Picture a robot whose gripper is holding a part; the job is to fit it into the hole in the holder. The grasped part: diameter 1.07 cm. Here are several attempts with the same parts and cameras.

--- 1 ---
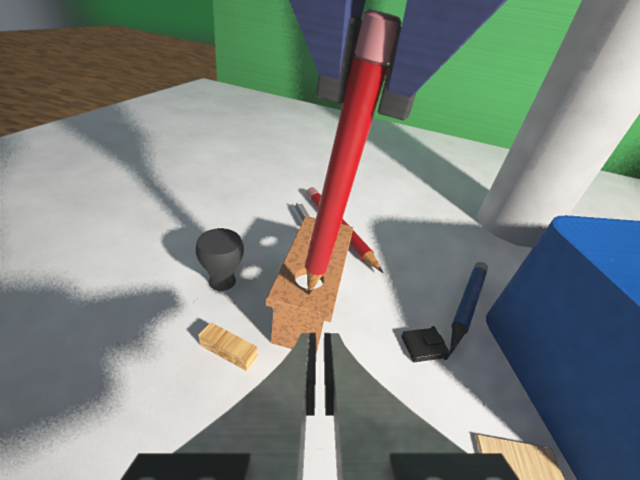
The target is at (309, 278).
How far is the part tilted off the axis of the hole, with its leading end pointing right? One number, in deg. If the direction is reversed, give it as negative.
-4
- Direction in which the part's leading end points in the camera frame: [-0.20, 0.75, 0.63]

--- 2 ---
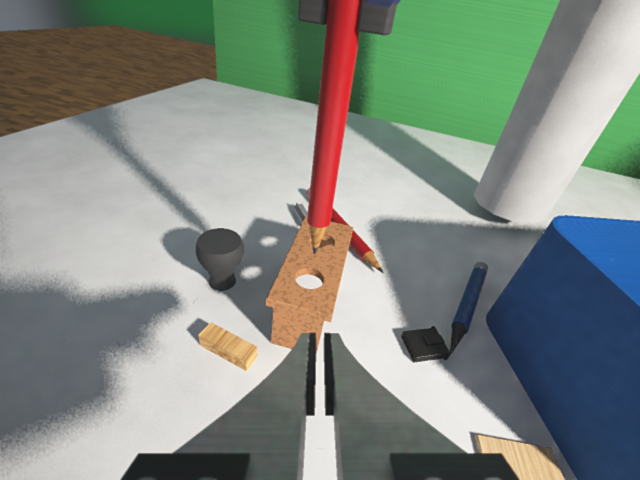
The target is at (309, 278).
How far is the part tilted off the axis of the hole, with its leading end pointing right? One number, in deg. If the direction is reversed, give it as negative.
+2
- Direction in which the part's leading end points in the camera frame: [-0.11, 0.78, 0.61]

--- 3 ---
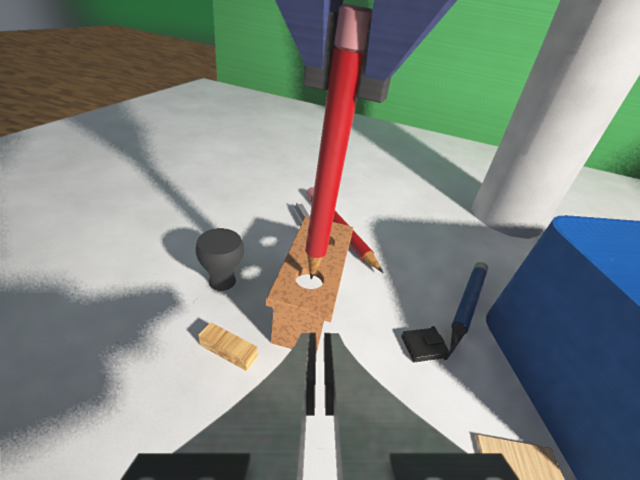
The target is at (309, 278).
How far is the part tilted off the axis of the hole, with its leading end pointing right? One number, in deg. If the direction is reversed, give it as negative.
0
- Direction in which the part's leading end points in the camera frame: [-0.14, 0.78, 0.61]

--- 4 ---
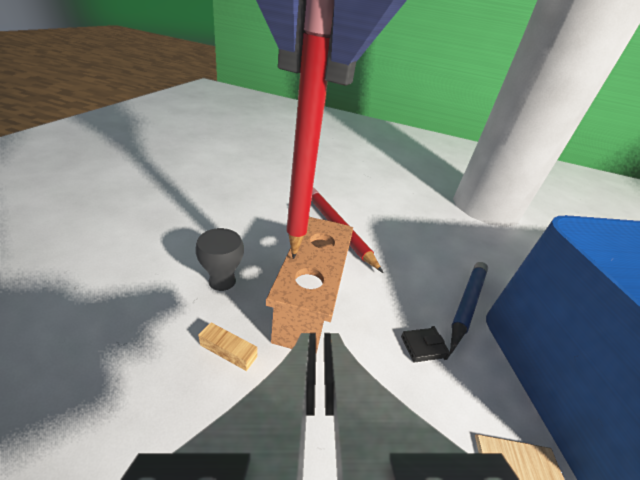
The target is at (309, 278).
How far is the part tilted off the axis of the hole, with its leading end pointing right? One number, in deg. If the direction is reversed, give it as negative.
0
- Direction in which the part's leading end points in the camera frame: [-0.13, 0.78, 0.61]

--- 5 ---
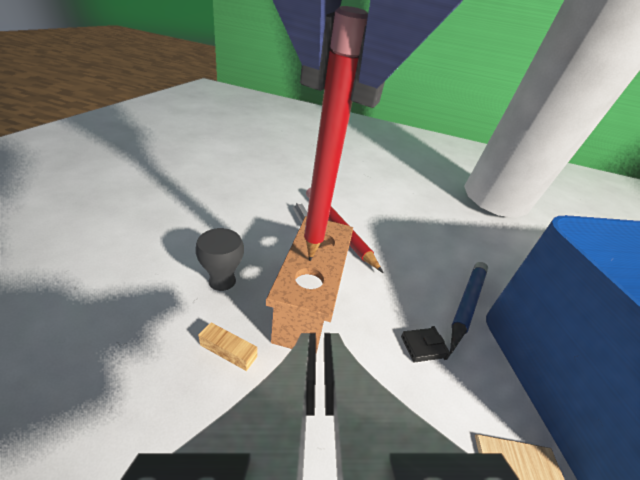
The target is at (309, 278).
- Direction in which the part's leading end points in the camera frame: [-0.13, 0.69, 0.71]

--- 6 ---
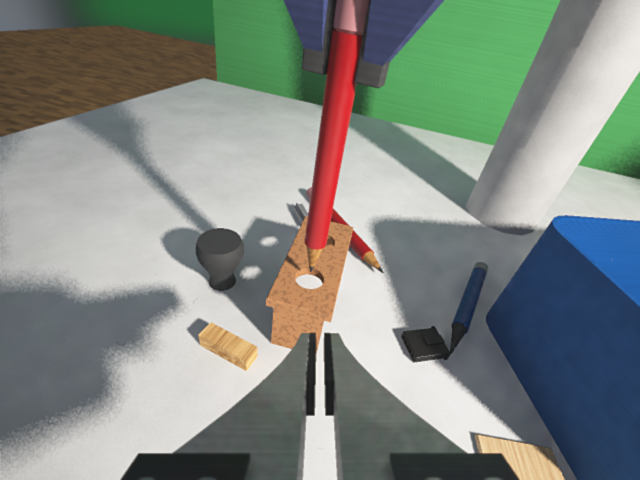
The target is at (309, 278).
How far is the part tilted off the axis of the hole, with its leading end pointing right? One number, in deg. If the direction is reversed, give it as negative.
0
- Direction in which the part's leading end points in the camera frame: [-0.13, 0.78, 0.61]
